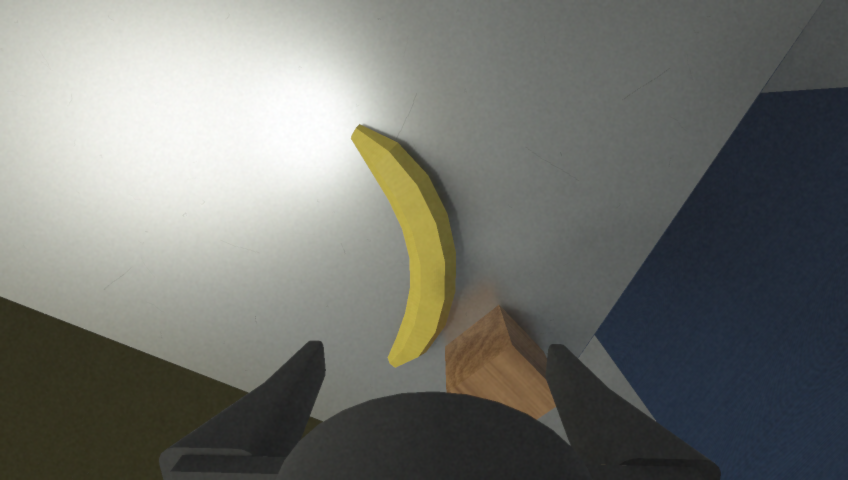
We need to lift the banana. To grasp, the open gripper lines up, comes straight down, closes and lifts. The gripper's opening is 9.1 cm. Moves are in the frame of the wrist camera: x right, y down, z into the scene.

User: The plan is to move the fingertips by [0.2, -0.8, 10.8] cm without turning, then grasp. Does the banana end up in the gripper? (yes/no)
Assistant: no
